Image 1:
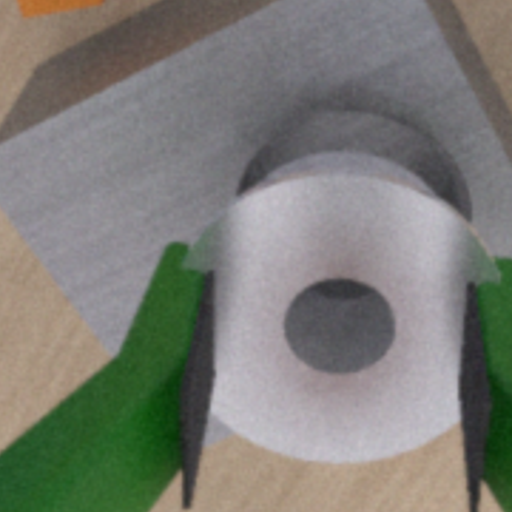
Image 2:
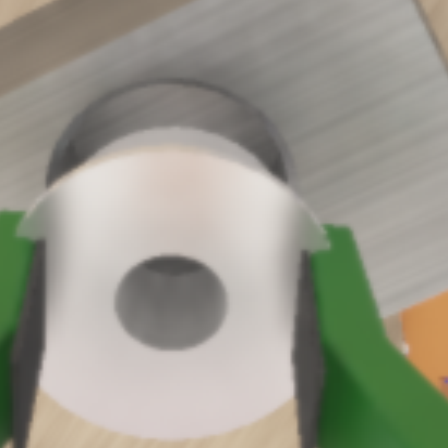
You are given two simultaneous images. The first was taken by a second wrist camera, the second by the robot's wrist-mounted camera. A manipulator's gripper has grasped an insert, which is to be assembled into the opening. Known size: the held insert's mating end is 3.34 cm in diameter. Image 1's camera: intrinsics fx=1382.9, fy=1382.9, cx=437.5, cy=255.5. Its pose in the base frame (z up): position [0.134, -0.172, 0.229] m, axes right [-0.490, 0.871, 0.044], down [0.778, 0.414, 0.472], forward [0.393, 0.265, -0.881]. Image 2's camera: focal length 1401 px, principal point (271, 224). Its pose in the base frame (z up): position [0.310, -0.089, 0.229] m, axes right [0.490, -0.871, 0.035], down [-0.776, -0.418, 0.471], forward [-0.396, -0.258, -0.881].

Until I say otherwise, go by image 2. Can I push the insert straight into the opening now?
Yes. It's lined up and straight, so push it straight in.
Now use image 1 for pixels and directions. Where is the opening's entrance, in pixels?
(348, 221)
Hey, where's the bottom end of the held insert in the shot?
(343, 255)
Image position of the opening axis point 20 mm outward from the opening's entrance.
(346, 285)
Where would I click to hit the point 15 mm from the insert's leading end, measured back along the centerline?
(340, 306)
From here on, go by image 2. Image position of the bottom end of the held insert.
(174, 231)
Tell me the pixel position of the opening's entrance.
(172, 194)
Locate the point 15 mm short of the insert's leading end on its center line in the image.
(172, 283)
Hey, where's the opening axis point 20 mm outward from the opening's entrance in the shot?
(168, 259)
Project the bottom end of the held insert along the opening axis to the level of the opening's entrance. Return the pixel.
(176, 196)
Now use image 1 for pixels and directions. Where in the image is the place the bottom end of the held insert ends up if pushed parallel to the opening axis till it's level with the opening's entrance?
(344, 220)
